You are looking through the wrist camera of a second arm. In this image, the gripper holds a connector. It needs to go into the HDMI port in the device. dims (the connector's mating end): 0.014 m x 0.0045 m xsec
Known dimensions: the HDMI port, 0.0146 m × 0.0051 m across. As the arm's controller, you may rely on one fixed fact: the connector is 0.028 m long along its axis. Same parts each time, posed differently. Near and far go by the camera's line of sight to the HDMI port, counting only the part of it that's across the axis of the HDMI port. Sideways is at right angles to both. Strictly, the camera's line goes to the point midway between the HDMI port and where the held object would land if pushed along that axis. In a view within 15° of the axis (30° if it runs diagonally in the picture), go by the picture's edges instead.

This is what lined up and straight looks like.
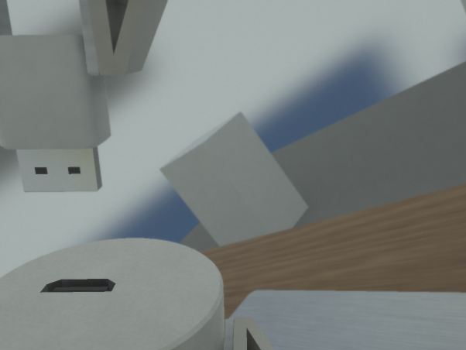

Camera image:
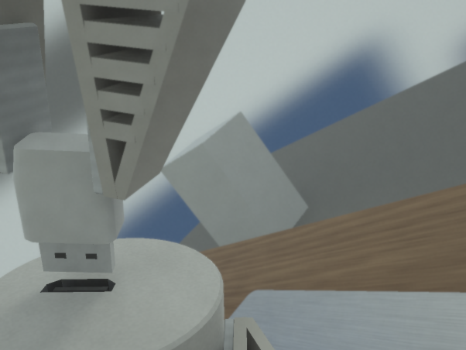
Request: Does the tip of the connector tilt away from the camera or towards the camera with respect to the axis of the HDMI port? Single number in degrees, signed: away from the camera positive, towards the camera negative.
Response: +8
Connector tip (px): (81, 266)
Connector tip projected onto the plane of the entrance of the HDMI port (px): (83, 280)

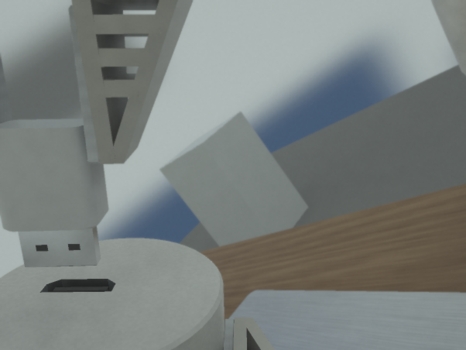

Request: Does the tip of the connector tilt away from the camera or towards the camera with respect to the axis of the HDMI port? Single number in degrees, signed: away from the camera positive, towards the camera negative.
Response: 0
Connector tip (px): (65, 261)
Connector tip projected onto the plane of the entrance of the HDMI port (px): (69, 289)

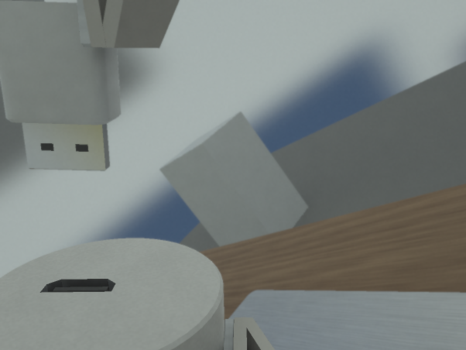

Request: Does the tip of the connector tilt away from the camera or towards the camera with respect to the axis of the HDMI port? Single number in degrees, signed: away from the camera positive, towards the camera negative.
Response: +1
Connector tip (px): (71, 167)
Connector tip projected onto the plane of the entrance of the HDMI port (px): (89, 290)

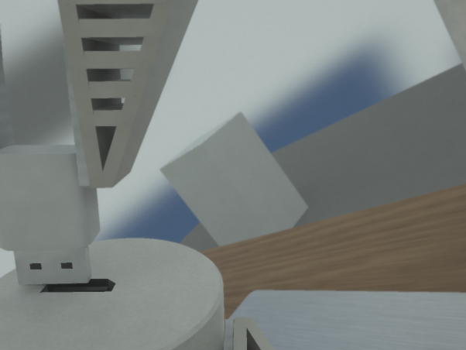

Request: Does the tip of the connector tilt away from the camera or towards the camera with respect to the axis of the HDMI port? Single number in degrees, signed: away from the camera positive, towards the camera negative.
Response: -2
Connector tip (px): (57, 279)
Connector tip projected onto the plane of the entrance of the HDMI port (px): (58, 282)

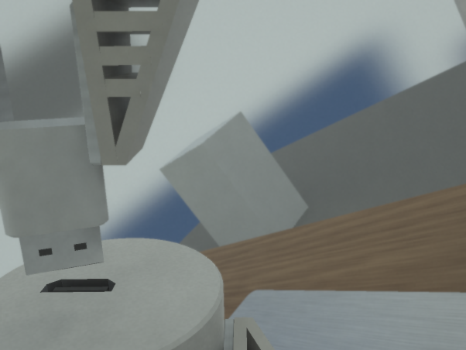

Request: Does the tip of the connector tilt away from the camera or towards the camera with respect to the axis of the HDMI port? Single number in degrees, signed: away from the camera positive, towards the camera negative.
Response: 0
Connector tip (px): (66, 264)
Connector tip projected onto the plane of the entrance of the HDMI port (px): (71, 293)

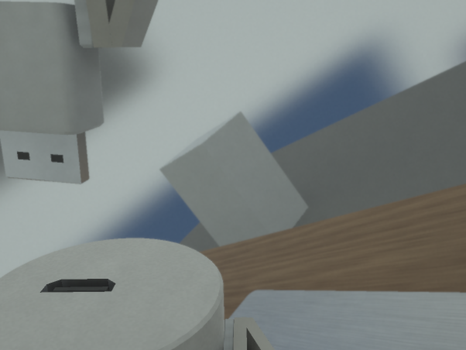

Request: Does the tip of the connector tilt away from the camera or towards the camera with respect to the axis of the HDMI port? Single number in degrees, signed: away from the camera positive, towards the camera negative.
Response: +1
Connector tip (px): (51, 177)
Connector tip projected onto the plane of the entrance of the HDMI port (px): (71, 304)

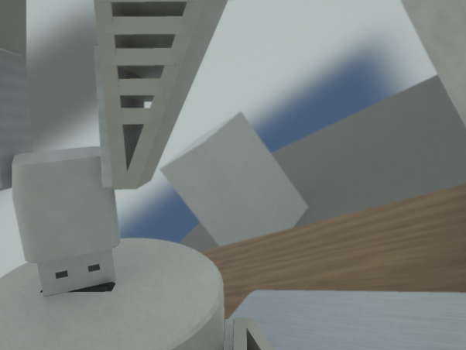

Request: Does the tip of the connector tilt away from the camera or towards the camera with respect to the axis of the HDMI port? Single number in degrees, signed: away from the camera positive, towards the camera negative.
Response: 0
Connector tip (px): (80, 284)
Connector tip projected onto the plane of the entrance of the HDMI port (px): (80, 285)
